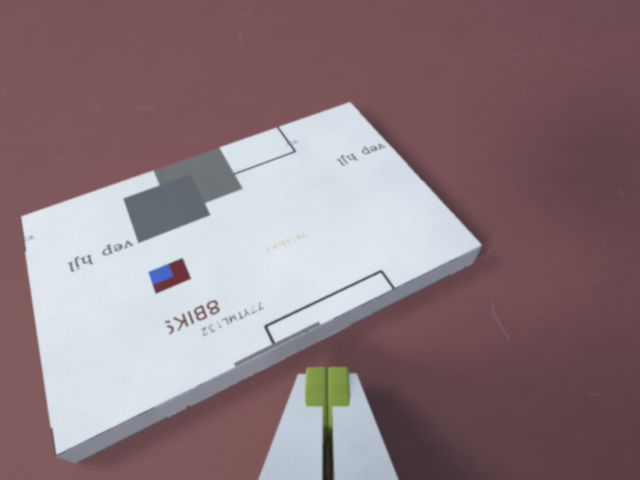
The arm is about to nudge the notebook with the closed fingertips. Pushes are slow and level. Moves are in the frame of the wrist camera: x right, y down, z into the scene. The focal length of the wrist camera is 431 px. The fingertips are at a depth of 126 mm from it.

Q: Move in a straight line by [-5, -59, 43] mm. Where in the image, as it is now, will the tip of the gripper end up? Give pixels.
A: [312, 202]

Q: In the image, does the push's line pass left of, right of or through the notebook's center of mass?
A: Right of it

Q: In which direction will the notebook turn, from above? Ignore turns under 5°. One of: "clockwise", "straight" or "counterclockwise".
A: counterclockwise

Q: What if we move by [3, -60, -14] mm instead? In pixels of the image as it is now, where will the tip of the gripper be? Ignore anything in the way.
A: [341, 179]
